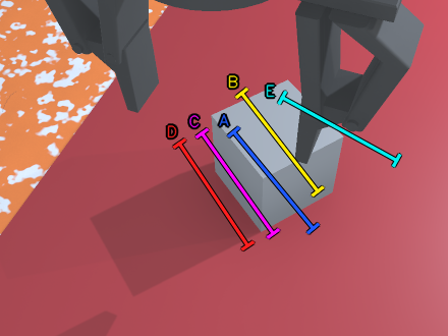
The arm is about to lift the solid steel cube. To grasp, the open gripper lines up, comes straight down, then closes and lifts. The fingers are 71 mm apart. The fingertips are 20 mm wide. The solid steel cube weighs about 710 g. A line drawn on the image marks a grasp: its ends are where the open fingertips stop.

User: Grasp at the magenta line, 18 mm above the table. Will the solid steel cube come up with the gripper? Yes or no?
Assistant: Yes
